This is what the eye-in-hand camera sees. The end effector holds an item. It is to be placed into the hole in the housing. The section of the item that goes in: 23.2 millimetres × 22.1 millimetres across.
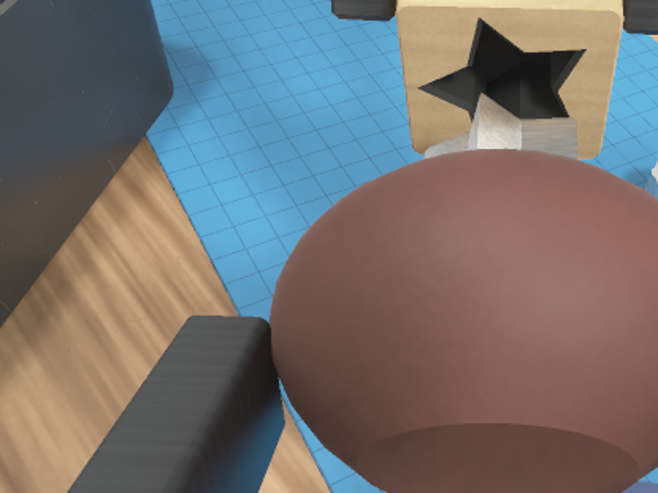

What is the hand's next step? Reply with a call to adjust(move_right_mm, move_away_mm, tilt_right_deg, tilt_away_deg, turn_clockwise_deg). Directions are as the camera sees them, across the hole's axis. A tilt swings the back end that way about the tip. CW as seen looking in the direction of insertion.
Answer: adjust(0.0, 0.0, 0, 0, 0)
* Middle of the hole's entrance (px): x=507, y=90
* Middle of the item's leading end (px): x=506, y=149
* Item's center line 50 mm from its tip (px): x=498, y=469
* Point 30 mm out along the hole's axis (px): x=503, y=243
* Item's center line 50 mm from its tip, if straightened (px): x=498, y=469
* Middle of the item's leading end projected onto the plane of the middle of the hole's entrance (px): x=507, y=90
